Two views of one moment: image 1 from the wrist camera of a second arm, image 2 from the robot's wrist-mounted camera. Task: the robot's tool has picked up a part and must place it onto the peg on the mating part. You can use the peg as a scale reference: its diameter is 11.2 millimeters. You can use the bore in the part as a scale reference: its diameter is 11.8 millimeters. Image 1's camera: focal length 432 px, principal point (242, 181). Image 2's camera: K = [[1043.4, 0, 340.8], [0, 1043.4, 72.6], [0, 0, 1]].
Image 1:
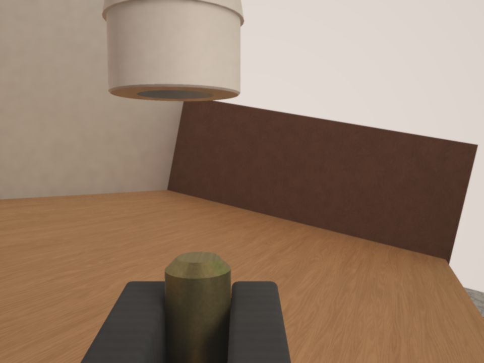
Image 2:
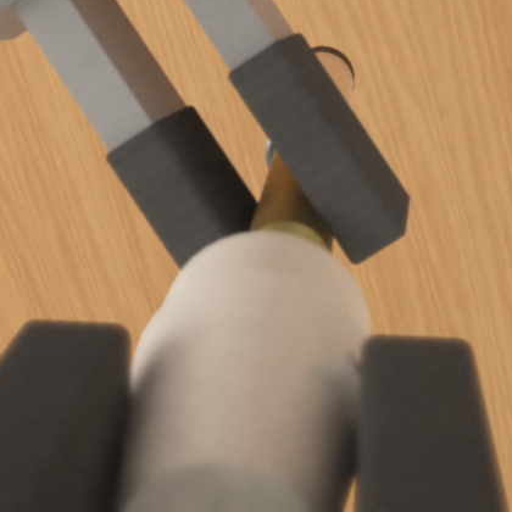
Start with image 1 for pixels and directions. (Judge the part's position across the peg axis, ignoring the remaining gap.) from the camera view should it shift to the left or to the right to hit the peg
to the right

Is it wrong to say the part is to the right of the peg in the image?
Yes

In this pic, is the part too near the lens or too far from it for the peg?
Too near
